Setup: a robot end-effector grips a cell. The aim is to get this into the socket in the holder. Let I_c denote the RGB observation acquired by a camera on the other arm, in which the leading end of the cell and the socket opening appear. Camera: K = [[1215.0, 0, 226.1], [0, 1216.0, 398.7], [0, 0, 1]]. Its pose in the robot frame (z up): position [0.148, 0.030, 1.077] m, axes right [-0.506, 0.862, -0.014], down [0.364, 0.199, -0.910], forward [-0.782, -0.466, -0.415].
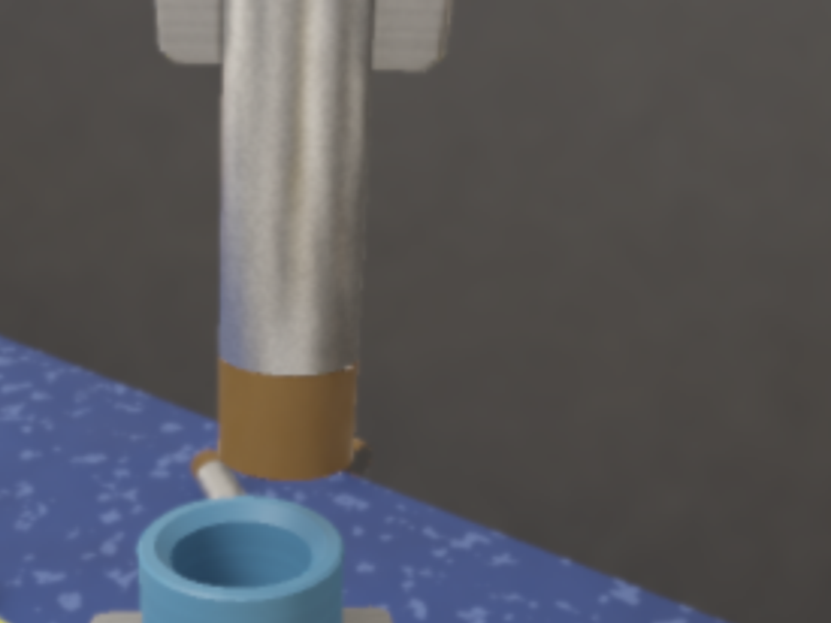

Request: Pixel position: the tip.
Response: (285, 457)

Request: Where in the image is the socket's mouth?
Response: (240, 542)

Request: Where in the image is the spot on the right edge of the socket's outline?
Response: (312, 542)

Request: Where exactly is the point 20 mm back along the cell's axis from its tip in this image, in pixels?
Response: (291, 273)

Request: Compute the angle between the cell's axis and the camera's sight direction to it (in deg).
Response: 68

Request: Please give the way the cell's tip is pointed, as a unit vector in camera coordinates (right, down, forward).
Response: [-0.01, 0.94, 0.33]

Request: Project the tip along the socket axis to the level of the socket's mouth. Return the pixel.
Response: (285, 539)

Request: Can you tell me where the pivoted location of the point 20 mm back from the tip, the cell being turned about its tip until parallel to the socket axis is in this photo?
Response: (285, 276)

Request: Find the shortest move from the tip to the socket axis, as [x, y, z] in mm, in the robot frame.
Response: [2.8, -4.0, 0.0]

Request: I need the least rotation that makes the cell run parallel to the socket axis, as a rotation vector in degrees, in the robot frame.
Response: [0, 4, 0]

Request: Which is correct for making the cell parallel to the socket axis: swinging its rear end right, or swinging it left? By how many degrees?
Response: 2° left

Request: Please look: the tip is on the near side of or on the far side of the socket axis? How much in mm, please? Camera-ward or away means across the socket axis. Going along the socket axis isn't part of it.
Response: 0.5 mm to the far side

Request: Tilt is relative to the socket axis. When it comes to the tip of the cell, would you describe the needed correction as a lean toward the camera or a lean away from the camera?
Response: Away

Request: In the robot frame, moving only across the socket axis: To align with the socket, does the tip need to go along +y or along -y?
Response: -y

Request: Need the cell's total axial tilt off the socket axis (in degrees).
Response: 4
